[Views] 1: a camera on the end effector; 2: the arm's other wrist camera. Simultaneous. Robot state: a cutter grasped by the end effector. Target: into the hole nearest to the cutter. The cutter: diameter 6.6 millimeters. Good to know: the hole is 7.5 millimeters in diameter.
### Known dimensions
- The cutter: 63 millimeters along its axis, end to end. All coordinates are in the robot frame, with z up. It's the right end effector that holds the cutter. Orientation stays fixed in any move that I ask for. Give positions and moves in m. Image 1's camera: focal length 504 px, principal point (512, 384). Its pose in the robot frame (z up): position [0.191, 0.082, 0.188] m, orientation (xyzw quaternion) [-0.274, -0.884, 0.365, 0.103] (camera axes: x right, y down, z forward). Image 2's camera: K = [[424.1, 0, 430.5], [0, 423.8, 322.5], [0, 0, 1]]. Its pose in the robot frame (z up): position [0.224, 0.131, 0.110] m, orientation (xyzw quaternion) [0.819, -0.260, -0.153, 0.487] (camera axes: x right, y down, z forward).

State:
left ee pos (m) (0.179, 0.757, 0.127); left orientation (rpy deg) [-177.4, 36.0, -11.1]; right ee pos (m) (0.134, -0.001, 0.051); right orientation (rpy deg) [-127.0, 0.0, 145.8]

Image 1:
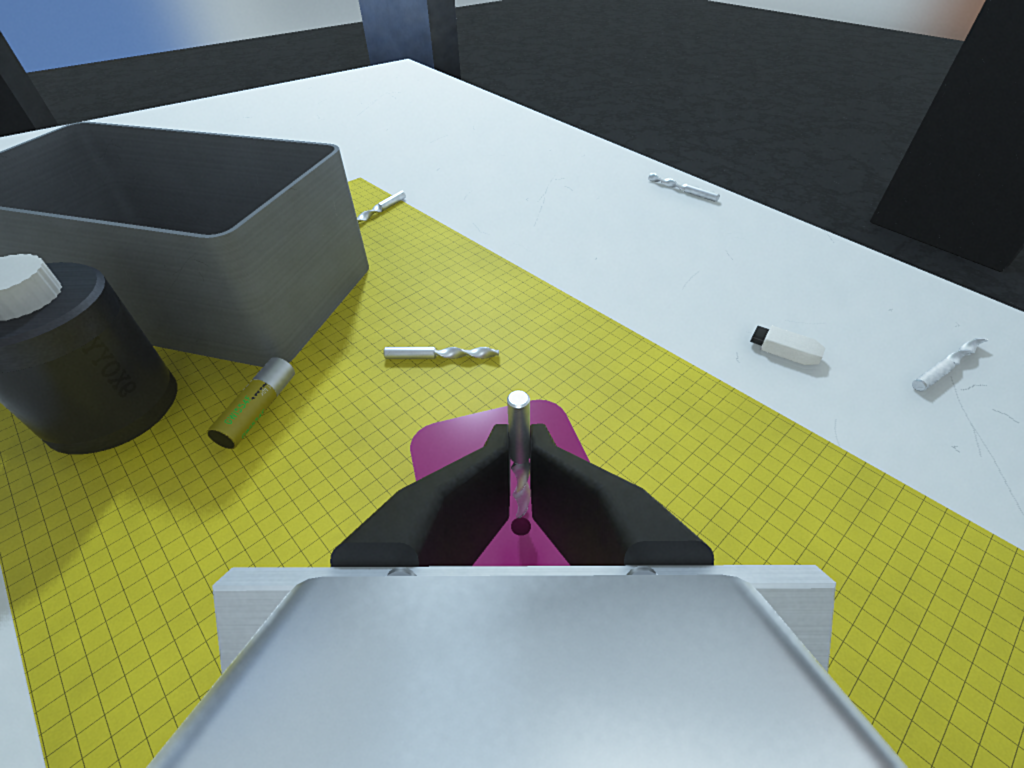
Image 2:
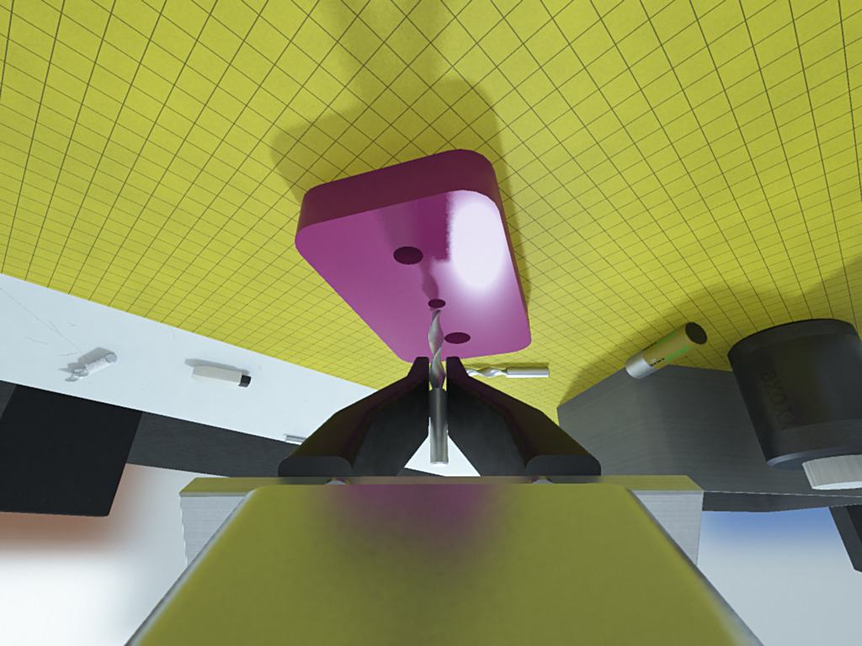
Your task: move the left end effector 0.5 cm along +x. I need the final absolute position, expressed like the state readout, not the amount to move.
(0.184, 0.757, 0.127)
